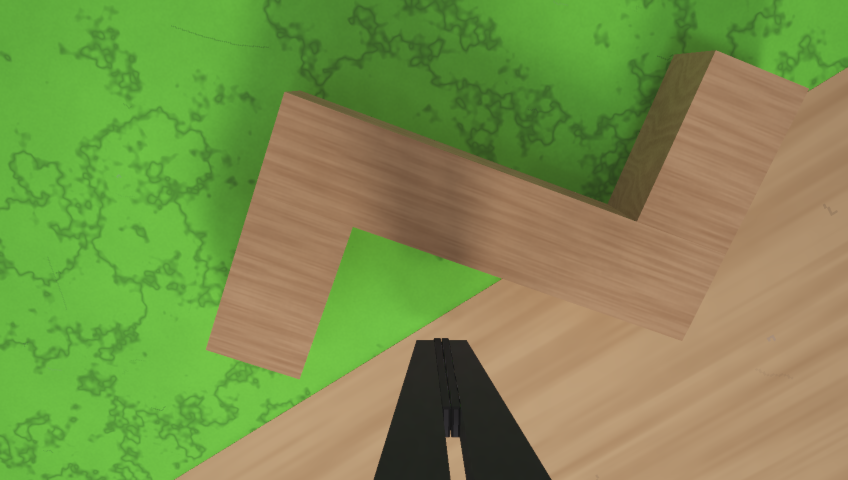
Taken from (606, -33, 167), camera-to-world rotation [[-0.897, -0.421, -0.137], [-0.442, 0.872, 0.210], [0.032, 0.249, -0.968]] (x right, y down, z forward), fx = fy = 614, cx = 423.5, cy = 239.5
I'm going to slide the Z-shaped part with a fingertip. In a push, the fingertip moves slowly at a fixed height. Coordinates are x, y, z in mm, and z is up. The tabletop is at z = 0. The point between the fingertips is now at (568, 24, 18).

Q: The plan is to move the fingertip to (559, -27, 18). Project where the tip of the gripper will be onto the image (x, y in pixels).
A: (565, 191)

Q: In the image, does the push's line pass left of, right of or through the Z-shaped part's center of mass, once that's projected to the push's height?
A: Right of it

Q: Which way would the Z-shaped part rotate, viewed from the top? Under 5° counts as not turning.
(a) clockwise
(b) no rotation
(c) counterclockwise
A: c
